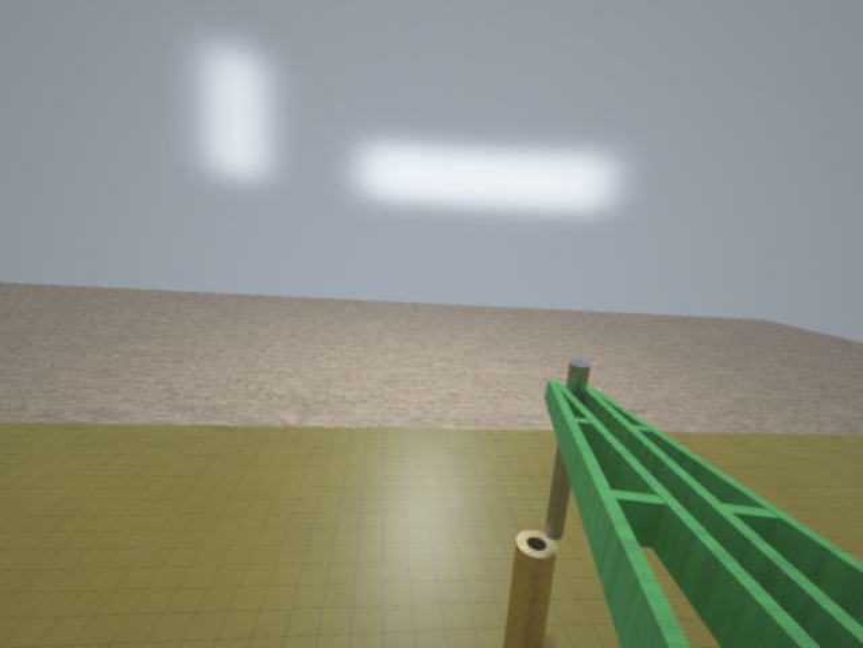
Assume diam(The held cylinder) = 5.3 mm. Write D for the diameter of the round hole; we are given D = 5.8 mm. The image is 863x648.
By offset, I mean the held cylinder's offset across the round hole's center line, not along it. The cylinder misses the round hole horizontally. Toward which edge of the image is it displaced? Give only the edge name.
right

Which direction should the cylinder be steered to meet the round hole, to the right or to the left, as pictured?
It should be steered to the left.

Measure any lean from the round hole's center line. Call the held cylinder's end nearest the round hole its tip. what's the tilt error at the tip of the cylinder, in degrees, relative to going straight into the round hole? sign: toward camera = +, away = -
-4°
